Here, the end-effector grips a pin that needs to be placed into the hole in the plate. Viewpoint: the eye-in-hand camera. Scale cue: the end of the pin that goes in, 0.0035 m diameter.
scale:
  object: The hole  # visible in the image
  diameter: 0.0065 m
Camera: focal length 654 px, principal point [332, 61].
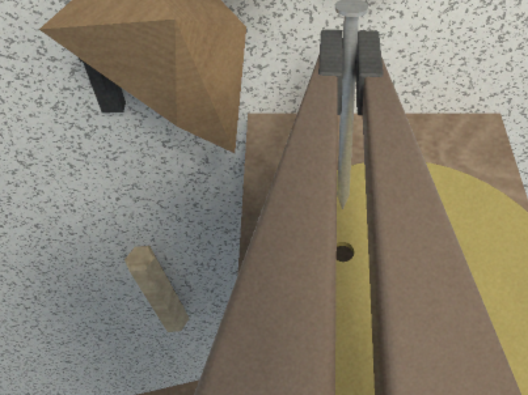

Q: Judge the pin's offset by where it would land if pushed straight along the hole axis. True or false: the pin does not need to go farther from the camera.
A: True
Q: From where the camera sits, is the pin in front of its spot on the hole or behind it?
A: behind
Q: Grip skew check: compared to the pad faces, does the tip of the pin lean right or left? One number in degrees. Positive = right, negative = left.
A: 0
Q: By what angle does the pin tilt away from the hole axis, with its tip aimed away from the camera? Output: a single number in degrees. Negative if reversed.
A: -12
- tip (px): [342, 208]
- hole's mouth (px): [342, 251]
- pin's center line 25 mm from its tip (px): [345, 138]
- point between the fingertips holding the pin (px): [349, 49]
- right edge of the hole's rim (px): [354, 253]
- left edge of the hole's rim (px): [331, 250]
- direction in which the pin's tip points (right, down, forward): [-0.03, 0.85, 0.52]
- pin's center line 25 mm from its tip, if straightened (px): [348, 152]
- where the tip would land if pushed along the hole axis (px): [340, 228]
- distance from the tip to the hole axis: 7.7 mm
